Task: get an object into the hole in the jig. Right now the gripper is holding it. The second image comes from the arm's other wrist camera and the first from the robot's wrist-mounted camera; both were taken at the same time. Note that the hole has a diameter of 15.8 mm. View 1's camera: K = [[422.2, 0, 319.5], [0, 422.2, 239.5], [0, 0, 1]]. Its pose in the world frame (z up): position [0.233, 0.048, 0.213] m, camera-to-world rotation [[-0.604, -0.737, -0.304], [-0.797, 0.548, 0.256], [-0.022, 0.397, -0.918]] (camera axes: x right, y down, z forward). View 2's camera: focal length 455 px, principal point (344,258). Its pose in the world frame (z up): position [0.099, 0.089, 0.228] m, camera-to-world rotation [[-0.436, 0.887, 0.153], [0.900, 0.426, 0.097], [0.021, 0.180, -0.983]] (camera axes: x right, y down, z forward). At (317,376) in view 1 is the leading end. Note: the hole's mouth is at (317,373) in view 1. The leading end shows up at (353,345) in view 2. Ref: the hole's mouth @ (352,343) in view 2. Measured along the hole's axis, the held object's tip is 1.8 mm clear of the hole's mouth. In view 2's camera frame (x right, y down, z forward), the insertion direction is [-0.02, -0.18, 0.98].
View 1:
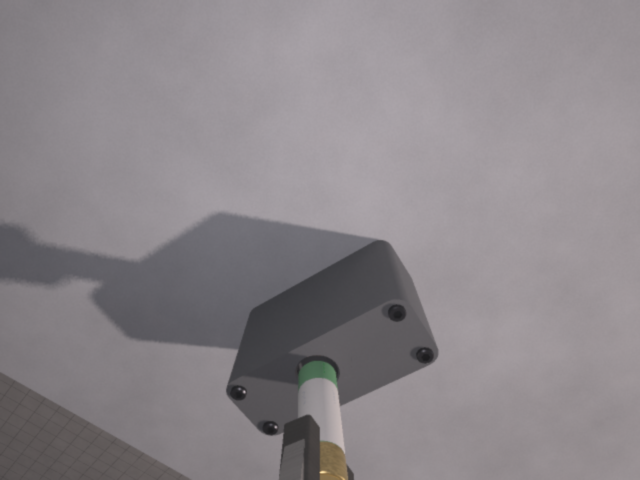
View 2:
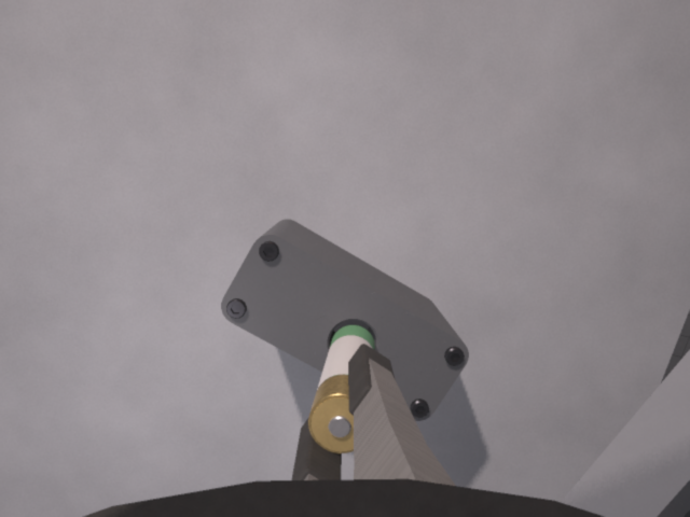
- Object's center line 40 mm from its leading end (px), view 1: (321,462)
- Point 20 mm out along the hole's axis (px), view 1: (315,413)
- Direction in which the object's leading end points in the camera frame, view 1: [-0.04, -0.32, 0.95]
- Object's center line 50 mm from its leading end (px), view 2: (340,424)
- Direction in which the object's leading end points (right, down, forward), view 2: [0.08, -0.16, 0.98]
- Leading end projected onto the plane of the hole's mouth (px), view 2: (353,343)
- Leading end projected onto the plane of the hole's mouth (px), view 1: (317,372)
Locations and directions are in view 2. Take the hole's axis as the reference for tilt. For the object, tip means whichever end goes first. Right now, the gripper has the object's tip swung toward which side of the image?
Right
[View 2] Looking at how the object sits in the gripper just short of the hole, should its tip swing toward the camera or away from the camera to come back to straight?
Its tip should swing 1.6° toward the camera.
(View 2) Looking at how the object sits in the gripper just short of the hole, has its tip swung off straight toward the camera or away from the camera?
Its tip has swung 1.6° away from the camera.
